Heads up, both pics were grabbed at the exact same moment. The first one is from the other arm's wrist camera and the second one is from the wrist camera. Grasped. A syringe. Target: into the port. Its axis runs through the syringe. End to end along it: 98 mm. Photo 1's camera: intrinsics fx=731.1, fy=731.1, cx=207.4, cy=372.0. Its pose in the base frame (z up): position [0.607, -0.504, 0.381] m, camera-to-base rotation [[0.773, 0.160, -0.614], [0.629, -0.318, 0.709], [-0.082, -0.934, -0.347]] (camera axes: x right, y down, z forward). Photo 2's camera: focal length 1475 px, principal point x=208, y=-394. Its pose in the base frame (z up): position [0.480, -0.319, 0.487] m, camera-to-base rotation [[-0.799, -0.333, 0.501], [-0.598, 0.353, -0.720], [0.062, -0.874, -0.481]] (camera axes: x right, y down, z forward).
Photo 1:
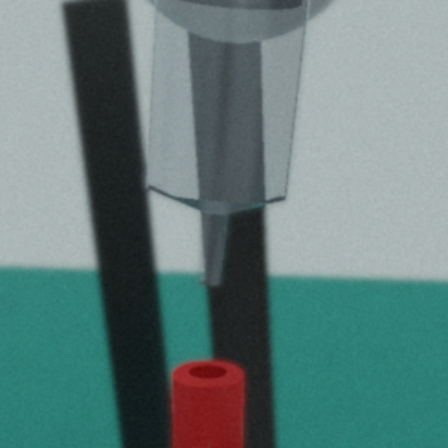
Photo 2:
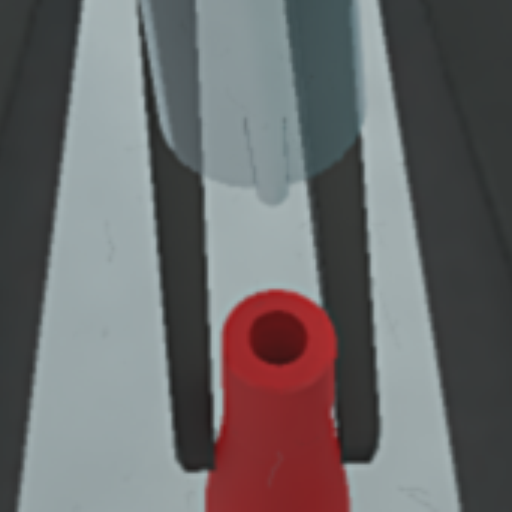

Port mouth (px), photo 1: x=207, y=371
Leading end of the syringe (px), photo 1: x=208, y=283
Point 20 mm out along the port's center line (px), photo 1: x=207, y=258
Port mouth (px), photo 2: x=278, y=337
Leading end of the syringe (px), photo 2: x=273, y=192
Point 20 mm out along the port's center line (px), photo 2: x=278, y=215
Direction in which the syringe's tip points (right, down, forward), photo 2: [0.10, 0.86, 0.49]
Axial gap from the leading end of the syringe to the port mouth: 17.2 mm
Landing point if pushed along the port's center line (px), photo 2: x=272, y=295
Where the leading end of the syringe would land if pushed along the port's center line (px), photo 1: x=208, y=383

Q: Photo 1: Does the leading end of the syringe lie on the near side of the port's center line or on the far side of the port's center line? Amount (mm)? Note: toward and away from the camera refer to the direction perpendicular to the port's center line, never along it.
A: Near side, 5.3 mm

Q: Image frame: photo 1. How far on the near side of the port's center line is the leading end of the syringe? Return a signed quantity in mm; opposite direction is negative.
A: 5.3

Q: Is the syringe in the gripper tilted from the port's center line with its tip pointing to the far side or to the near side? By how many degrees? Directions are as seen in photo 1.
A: Near side, 1°

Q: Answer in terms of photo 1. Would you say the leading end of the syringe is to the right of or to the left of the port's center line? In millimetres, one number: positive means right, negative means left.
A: 0.2

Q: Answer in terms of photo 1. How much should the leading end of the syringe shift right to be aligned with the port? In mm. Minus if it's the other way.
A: -0.2

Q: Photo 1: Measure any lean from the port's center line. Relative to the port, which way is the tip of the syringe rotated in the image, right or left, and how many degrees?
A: Left, 5 degrees
